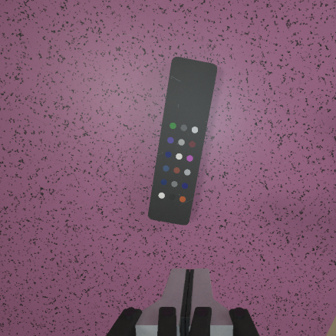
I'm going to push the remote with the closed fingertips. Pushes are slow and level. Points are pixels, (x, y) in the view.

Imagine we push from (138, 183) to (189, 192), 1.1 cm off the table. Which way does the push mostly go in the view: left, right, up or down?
right

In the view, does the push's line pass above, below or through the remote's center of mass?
Below it

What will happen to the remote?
It slides, and turns counterclockwise by about 30° (seen from above).
